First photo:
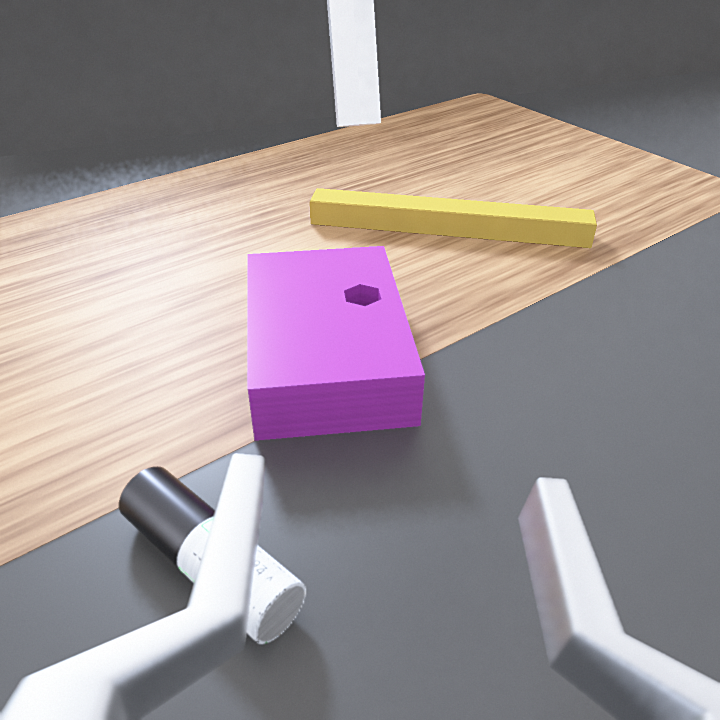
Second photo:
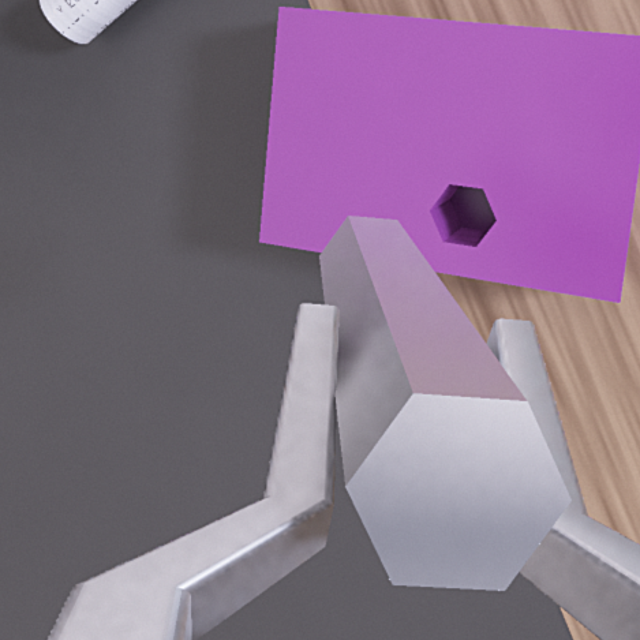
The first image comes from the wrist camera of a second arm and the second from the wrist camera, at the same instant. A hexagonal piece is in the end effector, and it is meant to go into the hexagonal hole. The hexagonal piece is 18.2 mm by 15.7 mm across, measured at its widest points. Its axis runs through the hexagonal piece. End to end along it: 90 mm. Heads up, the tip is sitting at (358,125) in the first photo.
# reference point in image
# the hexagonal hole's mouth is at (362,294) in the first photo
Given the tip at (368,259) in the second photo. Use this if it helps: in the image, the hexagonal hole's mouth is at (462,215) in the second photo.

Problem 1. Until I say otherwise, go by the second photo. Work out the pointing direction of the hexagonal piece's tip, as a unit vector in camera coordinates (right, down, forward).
[-0.07, -0.10, 0.99]

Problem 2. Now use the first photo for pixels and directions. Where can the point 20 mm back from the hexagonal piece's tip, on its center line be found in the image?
(354,68)

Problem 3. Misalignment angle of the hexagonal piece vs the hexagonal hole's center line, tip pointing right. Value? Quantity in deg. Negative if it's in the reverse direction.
5

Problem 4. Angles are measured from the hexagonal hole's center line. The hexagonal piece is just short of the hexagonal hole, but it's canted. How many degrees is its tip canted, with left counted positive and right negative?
-5°

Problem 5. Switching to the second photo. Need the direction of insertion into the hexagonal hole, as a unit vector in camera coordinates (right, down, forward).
[0.31, -0.09, 0.95]

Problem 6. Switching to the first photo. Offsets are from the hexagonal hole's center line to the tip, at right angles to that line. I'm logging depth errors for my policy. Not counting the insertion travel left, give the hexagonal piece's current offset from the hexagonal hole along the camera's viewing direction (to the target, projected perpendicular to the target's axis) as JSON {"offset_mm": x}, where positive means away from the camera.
{"offset_mm": -2.8}

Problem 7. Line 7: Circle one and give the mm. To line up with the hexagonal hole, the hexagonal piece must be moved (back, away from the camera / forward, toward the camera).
Back, away from the camera, 2.8 mm

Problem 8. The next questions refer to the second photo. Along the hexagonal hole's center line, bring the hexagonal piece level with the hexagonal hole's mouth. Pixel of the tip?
(454,205)

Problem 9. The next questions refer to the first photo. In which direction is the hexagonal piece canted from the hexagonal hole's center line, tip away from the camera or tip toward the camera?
Toward

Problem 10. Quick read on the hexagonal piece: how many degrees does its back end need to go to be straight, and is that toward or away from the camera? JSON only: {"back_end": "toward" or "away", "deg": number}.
{"back_end": "toward", "deg": 21}

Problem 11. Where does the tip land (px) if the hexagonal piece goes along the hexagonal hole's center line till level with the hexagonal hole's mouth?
(357,298)

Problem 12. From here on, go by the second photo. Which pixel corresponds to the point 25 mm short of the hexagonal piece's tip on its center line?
(381,292)

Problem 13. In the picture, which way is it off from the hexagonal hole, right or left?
left

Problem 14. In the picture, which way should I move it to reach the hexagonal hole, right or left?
right

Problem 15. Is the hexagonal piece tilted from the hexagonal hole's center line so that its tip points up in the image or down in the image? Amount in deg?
0 deg
